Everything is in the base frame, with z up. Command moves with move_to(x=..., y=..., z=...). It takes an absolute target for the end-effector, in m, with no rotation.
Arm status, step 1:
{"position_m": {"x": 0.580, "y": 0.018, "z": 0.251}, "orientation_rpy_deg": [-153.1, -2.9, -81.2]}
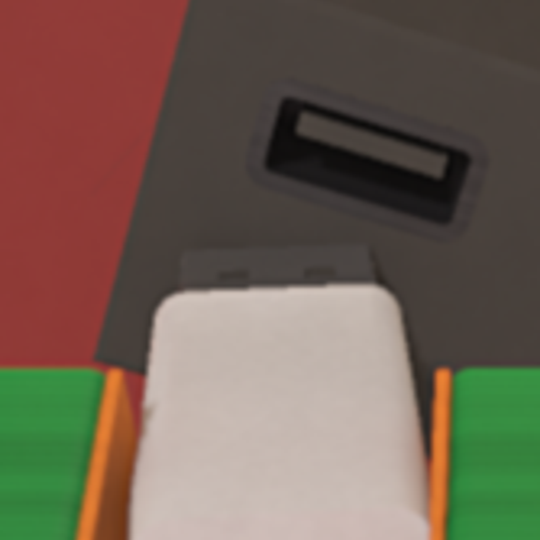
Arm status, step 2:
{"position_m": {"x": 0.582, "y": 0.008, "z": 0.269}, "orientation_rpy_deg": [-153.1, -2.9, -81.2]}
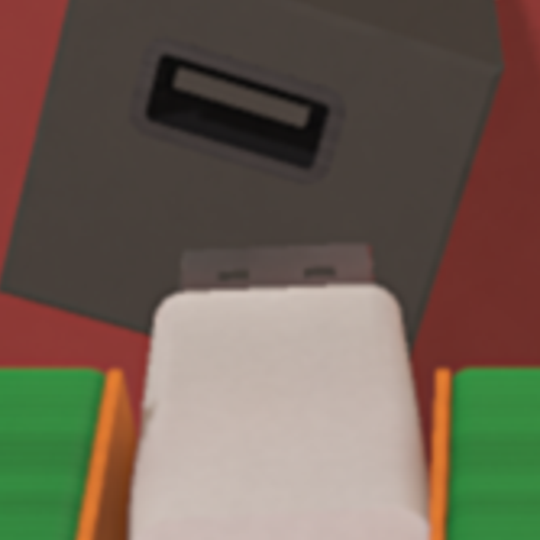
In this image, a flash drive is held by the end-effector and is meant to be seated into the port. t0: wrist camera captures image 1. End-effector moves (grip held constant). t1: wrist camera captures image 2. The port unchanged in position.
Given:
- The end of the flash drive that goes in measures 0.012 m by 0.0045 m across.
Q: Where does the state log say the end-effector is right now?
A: {"x": 0.582, "y": 0.008, "z": 0.269}
